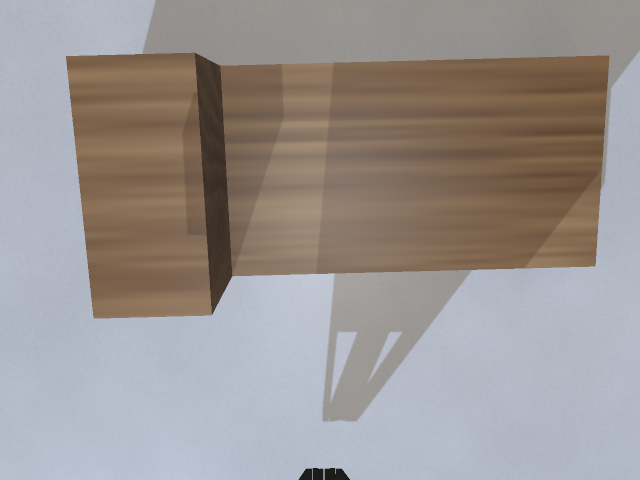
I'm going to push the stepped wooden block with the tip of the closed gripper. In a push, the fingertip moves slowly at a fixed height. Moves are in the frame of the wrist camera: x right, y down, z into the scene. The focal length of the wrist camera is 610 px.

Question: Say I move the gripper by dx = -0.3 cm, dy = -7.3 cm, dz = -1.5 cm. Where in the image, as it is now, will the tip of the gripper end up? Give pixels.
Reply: (312, 190)

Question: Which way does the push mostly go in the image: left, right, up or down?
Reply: up

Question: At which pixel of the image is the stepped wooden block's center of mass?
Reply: (310, 171)

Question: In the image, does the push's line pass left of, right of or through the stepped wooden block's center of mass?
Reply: Through it

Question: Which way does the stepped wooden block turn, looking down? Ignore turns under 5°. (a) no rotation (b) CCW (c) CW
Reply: a
